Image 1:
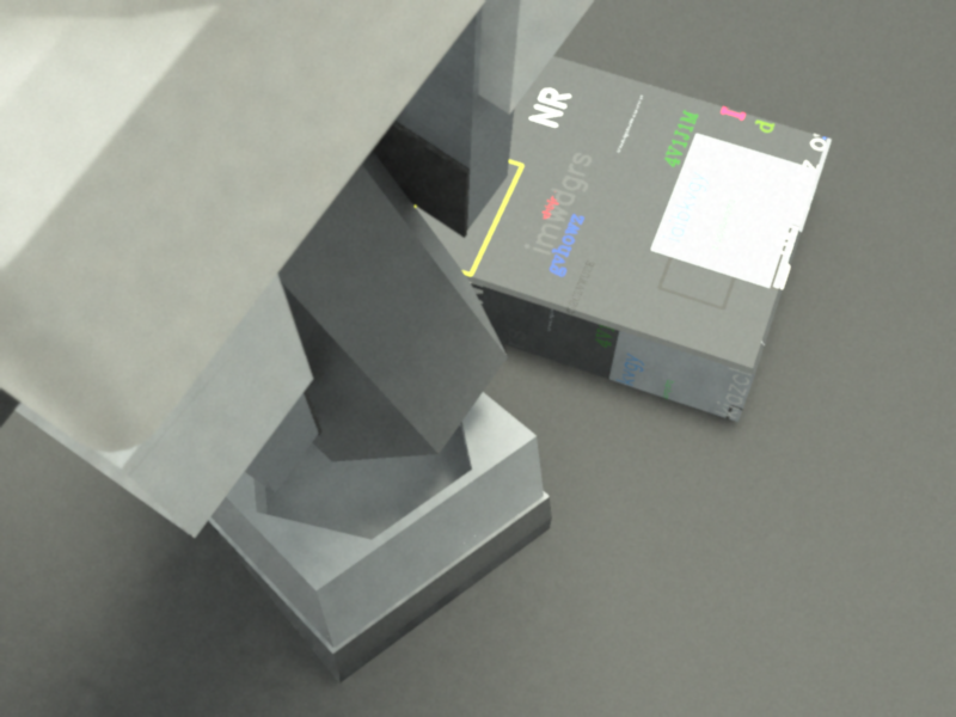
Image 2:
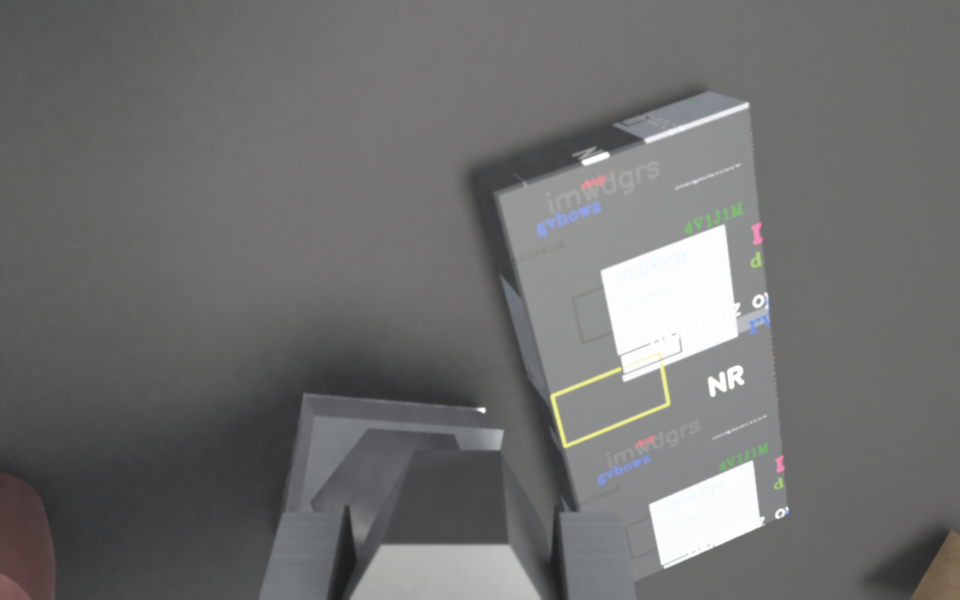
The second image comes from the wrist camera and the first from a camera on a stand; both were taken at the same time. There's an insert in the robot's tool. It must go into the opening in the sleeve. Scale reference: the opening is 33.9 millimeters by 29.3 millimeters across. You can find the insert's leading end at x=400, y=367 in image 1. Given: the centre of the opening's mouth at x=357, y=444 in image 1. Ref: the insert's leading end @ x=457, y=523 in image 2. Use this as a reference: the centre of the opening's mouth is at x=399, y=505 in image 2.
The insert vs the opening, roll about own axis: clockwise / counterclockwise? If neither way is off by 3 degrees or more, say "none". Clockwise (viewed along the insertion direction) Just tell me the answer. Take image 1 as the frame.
Counterclockwise
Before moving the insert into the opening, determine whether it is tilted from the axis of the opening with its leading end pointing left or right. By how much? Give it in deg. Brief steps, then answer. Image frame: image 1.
Leading end at x=400, y=367
20 mm back along its center line: x=332, y=289
If it were straight, that would be at x=378, y=259
The difference has a component of 51.2 px left
At about 7.91 px/mm, that's 51.2 / 7.91 = 6.5 mm
Its back end leans asin(6.5 / 20) = 19° that way, so its leading end points right
=> 19 degrees right
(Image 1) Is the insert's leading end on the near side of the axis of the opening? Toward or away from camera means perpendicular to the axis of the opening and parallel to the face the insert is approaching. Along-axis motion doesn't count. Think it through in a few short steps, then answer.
Image 1: leading end at x=400, y=367, opening at x=357, y=444
Image 2: leading end at x=457, y=523, opening at x=399, y=505
Let g be the gap along the axis, d the offset away from image 1's camera, and s the offset to the right in image 1
s ≈ 8.0 mm
In image 1 it looks 8.7 mm out along the axis: 0.68 g + 0.74 d - 0.02 s = 8.7
In image 2 it looks 7.5 mm across the axis (right is positive): 0.9 d + 0.43 s = 7.5
Solving: g = 8.1 mm, d = 4.5 mm
=> No
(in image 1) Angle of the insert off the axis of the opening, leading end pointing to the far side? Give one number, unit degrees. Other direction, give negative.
7
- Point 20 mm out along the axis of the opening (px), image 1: x=332, y=342
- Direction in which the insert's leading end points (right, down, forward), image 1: [0.39, 0.50, 0.77]
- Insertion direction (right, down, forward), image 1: [0.11, 0.70, 0.71]
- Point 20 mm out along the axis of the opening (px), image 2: x=427, y=553
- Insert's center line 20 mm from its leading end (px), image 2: x=453, y=567
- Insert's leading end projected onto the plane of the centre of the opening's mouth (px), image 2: x=445, y=505
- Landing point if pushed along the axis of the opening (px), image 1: x=408, y=408
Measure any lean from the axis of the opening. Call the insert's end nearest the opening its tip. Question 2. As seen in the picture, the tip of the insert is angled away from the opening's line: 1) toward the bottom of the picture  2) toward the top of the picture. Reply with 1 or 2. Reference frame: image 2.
1
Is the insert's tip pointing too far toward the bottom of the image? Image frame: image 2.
Yes
